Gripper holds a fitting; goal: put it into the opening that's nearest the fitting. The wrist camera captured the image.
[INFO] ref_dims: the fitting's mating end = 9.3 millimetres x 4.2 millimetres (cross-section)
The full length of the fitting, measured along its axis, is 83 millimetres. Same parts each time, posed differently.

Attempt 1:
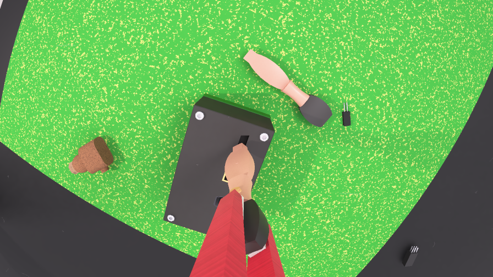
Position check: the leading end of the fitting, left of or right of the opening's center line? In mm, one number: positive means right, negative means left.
-2
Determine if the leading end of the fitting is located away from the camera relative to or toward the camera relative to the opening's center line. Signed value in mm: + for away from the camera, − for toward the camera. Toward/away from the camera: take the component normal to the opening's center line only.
2
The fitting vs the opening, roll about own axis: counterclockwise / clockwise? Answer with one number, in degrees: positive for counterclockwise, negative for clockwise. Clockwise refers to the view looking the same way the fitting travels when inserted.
-42.9
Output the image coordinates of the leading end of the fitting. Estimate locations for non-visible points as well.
[238, 147]
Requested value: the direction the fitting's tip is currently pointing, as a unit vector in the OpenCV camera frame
[-0.04, -0.45, 0.89]

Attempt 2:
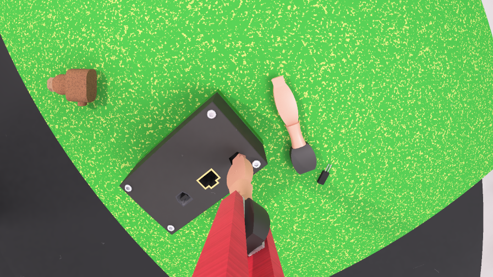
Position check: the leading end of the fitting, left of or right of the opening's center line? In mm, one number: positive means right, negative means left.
2
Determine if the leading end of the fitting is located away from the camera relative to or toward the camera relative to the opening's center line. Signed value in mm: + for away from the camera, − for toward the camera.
0
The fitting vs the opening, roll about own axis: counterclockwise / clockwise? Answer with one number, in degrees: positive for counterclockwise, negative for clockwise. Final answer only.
8.5
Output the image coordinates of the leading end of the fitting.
[238, 158]
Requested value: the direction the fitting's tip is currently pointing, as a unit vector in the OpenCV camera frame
[-0.06, -0.34, 0.94]
